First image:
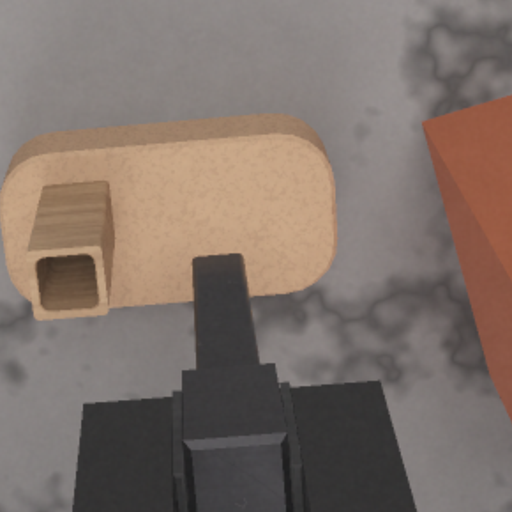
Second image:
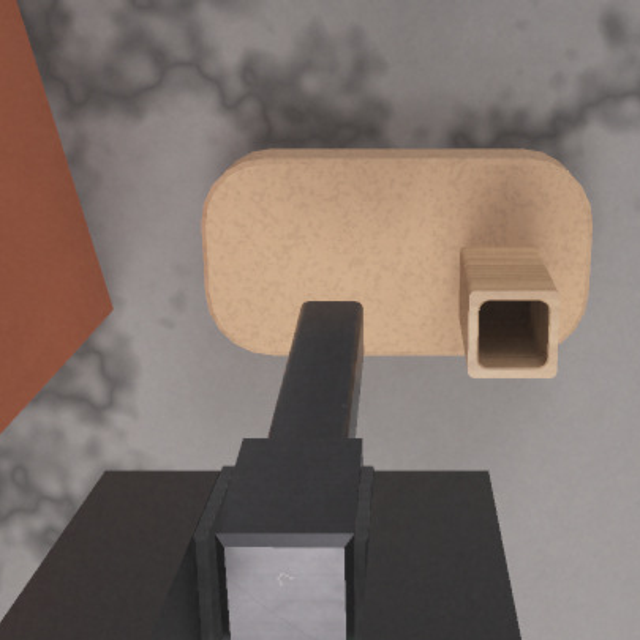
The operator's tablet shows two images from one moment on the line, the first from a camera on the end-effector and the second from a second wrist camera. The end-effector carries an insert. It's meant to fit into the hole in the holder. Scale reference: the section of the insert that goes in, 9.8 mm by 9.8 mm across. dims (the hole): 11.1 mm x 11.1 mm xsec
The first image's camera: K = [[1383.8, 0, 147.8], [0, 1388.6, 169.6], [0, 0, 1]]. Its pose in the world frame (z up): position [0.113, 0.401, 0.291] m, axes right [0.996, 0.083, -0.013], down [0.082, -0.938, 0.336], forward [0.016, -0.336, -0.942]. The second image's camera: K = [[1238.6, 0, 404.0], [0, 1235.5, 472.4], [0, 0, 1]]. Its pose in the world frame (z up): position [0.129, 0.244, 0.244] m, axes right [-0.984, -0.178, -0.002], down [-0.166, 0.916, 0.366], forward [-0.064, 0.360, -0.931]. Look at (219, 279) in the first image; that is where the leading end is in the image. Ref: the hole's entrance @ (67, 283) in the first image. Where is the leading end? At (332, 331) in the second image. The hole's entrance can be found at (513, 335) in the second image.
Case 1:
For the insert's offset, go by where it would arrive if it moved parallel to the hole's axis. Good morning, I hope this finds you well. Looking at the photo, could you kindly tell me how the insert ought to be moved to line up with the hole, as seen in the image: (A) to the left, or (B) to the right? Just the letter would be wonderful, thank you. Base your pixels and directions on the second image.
B
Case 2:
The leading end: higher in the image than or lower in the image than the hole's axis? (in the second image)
Higher
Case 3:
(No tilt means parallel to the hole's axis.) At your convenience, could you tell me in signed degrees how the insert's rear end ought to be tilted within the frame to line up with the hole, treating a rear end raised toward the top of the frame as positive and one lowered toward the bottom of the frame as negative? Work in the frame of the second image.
+4°
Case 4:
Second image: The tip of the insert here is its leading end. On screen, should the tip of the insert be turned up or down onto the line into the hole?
down
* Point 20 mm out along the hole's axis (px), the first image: (59, 330)
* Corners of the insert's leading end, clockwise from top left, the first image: (191, 256), (243, 252), (247, 301), (195, 306)
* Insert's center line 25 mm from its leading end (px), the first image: (224, 329)
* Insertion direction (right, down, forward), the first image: [0.01, -0.34, 0.94]
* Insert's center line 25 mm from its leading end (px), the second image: (322, 390)
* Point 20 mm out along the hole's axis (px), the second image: (524, 371)
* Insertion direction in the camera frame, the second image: [0.00, -0.37, 0.93]
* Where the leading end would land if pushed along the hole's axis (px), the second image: (333, 328)
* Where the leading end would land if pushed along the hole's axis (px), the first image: (219, 276)
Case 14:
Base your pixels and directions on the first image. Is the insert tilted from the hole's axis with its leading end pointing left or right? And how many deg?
0 degrees
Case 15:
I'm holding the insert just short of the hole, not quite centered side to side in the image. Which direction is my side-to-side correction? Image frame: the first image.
Leftward.
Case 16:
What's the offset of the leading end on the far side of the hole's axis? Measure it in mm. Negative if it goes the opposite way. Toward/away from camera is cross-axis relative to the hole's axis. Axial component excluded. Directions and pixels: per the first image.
-3
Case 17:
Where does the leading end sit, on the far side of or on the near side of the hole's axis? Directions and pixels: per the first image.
Near side
